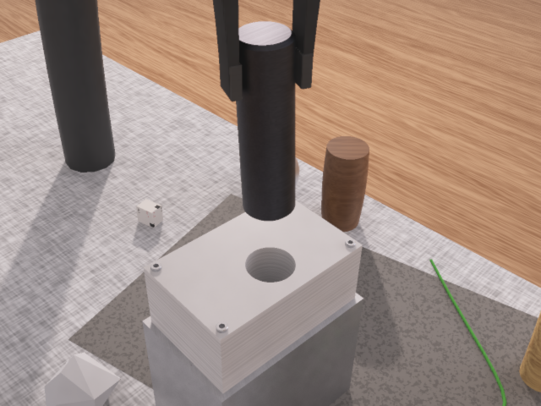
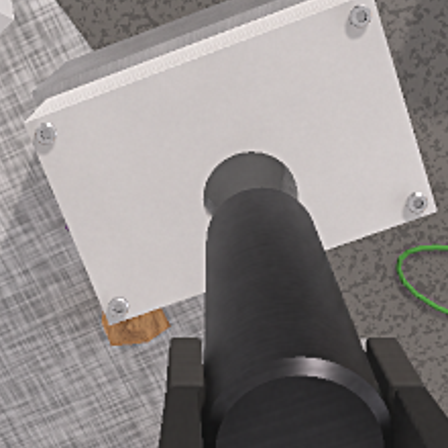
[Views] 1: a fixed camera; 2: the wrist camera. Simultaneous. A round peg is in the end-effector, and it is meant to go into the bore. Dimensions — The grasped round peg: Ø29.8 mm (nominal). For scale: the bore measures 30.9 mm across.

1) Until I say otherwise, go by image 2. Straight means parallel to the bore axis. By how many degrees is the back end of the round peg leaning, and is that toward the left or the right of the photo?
2°, toward the left.
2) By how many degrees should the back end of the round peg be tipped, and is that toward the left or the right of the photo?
2°, toward the right.
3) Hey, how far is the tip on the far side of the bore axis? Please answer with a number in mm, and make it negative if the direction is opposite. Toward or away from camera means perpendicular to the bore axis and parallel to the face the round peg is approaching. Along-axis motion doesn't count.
-1.4
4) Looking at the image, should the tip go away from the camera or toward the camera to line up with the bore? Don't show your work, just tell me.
Away
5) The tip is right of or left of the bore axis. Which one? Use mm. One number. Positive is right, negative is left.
-0.8
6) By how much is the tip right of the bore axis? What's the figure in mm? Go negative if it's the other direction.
-0.8
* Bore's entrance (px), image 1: (270, 264)
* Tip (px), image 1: (269, 206)
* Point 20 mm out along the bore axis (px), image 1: (271, 239)
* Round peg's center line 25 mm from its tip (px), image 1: (267, 170)
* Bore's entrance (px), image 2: (250, 198)
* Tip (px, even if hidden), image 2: (260, 238)
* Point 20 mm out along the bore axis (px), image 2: (256, 216)
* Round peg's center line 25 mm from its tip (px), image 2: (266, 270)
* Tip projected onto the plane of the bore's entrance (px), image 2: (246, 195)
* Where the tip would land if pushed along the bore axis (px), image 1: (267, 263)
